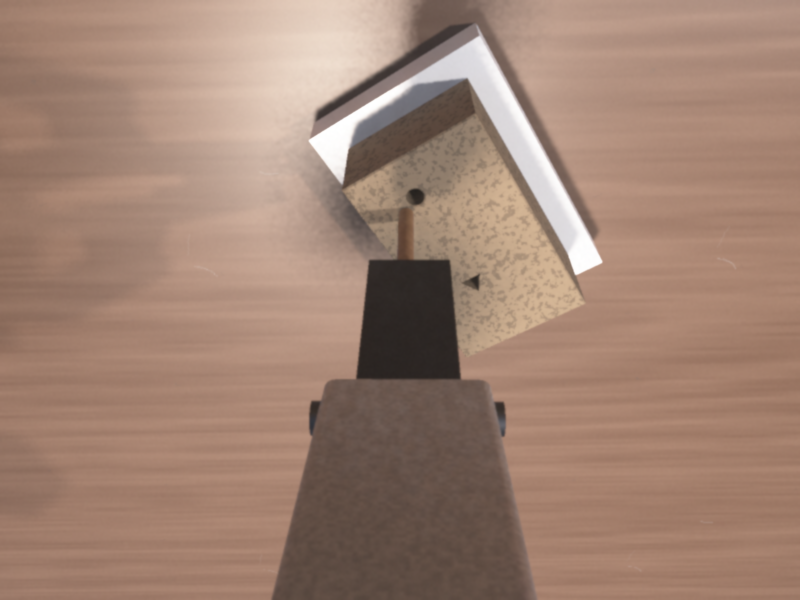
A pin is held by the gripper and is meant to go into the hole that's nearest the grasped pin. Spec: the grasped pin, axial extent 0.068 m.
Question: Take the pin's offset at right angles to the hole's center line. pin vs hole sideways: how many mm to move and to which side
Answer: 3 mm, right
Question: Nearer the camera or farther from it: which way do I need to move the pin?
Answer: Nearer the camera.
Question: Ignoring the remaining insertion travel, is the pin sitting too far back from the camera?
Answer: Yes.
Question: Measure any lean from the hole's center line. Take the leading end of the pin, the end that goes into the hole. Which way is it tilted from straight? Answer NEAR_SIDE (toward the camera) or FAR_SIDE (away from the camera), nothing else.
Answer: FAR_SIDE
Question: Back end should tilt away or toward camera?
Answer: away
